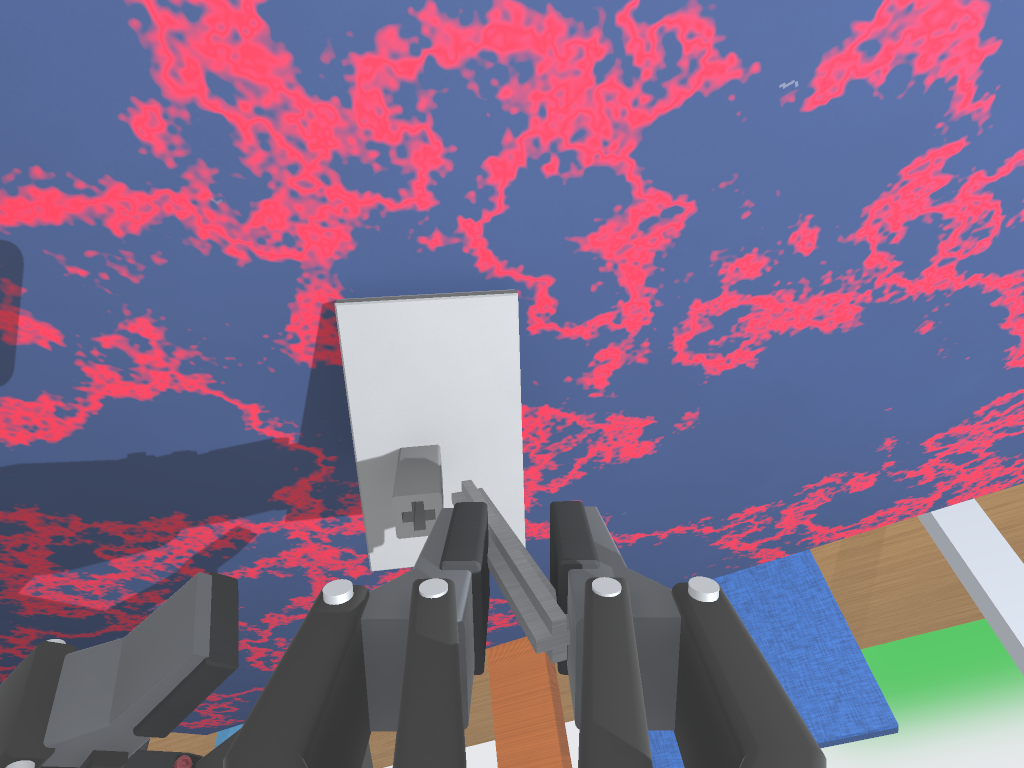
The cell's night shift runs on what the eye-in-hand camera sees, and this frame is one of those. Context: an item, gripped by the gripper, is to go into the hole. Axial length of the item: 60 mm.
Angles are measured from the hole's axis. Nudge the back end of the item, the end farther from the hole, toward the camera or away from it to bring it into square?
Away from it
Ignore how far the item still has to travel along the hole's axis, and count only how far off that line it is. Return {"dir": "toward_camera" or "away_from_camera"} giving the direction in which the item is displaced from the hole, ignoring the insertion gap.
{"dir": "toward_camera"}
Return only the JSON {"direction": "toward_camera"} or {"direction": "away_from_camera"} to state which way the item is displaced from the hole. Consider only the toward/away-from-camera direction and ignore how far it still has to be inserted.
{"direction": "toward_camera"}
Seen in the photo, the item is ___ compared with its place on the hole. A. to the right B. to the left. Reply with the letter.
A
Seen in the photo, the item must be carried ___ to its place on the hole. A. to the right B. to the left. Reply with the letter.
B
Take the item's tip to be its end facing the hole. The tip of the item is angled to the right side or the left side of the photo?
It is angled to the left side.
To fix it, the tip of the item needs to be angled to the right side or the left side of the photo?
It needs to be angled to the right side.
